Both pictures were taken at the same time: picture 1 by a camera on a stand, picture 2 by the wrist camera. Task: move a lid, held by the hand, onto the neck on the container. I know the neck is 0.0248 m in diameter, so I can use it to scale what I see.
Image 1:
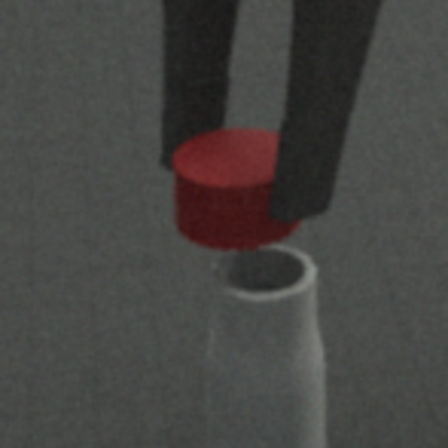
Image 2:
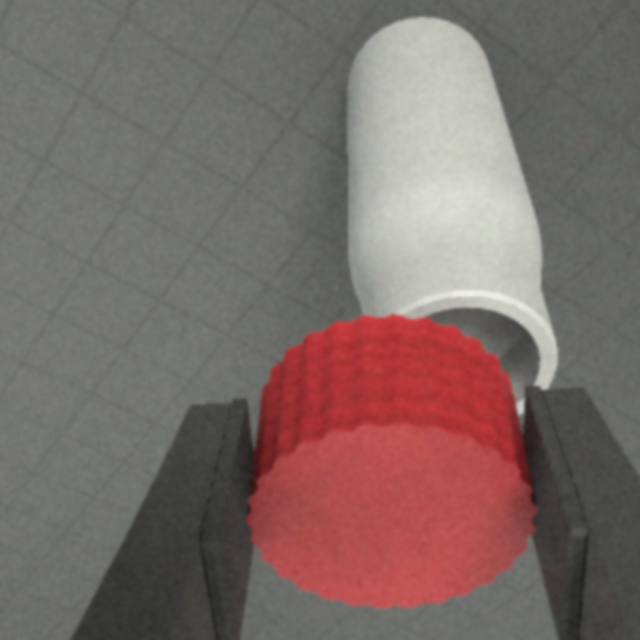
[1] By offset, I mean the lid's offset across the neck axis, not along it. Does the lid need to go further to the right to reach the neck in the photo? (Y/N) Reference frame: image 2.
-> Y

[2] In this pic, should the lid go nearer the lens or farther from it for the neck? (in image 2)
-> Farther

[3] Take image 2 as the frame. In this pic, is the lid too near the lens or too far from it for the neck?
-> Too near
